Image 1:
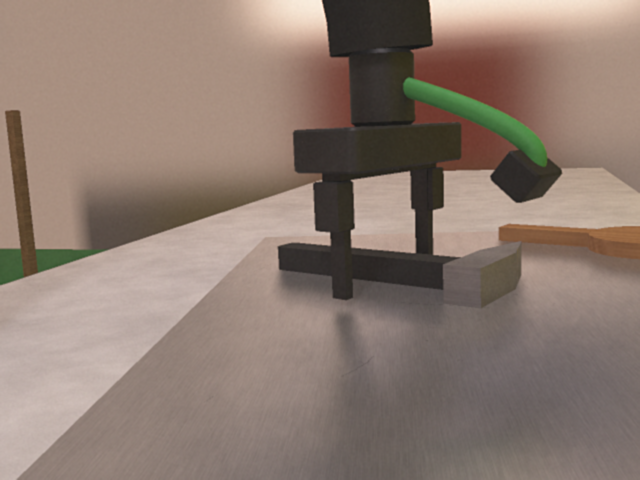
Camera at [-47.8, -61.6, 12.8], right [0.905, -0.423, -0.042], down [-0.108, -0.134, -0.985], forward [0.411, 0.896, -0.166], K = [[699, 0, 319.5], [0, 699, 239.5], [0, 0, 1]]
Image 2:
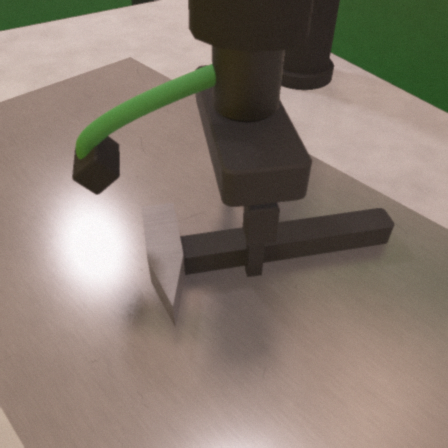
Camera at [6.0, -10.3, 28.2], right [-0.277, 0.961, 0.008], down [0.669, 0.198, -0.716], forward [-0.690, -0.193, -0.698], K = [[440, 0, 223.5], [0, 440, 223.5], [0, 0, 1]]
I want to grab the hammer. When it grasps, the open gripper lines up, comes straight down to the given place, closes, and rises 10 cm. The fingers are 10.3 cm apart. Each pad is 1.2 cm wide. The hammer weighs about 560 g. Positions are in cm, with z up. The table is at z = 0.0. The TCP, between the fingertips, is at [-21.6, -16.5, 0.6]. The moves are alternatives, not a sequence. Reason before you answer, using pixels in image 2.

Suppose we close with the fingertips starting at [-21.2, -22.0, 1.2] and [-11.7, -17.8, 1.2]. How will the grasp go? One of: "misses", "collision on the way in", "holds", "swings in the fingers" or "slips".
Open fingertips: [180, 211] and [188, 305]
Their height above the table: 1.2 cm
Way in: clear.
The fingers overlap it by 1.6 cm from their tips.
Width at the pads: 5.9 cm
Once gripped, the pads press on it head-on.
Weight: about 560 g
Center of mass: [177, 250], 0.3 cm horizontally from the middle of where it's gripped
The pads can hold that.
Answer: holds

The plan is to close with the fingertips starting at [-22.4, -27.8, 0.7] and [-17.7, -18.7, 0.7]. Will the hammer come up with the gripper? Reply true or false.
Open fingertips: [127, 195] and [203, 250]
Their height above the table: 0.7 cm
Way in: a finger hits the hammer at [204, 247].
Answer: false

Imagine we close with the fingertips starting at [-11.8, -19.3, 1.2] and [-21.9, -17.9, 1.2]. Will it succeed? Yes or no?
Open fingertips: [170, 300] and [226, 214]
Their height above the table: 1.2 cm
Way in: a finger hits the hammer at [168, 297].
Answer: No

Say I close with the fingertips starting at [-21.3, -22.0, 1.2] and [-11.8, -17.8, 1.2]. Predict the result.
Open fingertips: [180, 210] and [189, 304]
Their height above the table: 1.2 cm
Way in: clear.
The fingers overlap it by 1.5 cm from their tips.
Width at the pads: 2.5 cm
Once gripped, the pads press on it head-on.
Weight: about 560 g
Center of mass: [177, 250], 0.3 cm horizontally from the middle of where it's gripped
The pads can hold that.
Answer: It's held firmly, and lifts cleanly.

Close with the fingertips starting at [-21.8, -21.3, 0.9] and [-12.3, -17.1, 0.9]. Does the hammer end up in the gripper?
Open fingertips: [190, 211] and [200, 303]
Their height above the table: 0.9 cm
Way in: clear.
The fingers overlap it by 1.2 cm from their tips.
Width at the pads: 2.5 cm
Once gripped, the pads press on it about 5° from head-on.
Weight: about 560 g
Center of mass: [177, 250], 1.5 cm horizontally from the middle of where it's gripped
The pads can hold that.
Answer: Yes
